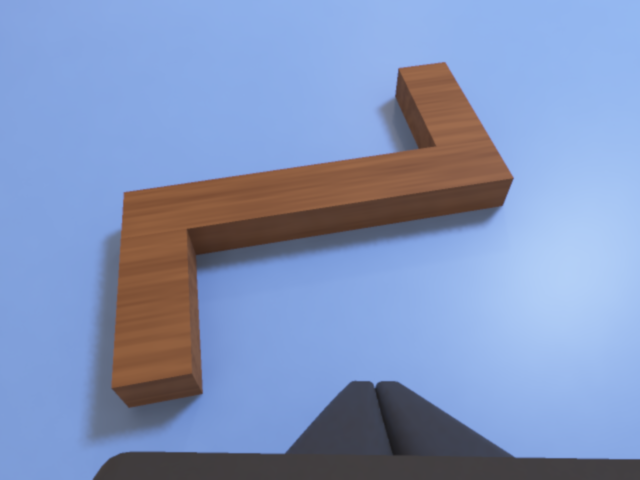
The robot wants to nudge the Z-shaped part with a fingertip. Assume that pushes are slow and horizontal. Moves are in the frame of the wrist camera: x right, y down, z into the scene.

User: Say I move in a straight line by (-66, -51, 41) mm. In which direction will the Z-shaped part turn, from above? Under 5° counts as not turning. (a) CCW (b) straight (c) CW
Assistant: c
